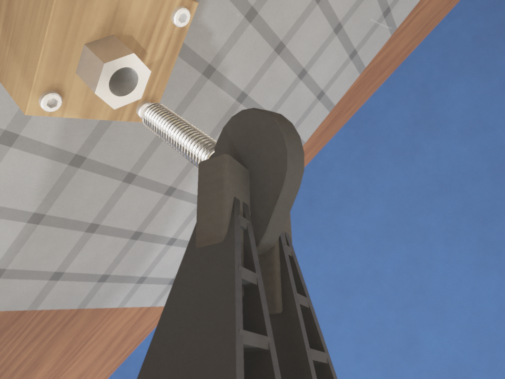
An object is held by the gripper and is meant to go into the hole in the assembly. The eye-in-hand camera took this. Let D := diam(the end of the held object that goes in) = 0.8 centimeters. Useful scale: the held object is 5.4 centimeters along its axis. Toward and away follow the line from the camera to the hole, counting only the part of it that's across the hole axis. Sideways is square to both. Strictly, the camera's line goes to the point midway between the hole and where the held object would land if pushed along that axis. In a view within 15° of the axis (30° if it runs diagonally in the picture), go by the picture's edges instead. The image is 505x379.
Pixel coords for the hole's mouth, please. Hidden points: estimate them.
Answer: [123, 82]
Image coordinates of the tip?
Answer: [154, 115]
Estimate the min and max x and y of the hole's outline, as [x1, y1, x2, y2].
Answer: [108, 67, 138, 96]
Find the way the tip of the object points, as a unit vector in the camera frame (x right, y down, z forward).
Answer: [-0.62, -0.45, 0.64]
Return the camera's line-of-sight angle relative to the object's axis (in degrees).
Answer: 35.2°
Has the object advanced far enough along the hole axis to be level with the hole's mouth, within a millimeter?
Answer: no
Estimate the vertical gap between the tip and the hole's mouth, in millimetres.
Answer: 11.1 mm
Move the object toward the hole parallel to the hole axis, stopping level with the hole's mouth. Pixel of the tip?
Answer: [134, 95]
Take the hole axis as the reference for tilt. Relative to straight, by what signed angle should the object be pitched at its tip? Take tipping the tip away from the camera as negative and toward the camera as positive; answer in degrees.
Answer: +11.2°
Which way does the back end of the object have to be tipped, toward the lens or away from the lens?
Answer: Away from the lens
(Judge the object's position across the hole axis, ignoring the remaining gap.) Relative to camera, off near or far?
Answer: Far
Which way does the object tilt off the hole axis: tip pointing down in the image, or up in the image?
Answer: down
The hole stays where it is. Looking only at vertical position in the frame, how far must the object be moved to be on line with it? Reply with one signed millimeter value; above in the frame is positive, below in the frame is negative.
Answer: +0.7 mm
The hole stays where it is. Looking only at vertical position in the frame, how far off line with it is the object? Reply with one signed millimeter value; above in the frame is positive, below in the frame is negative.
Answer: -0.7 mm
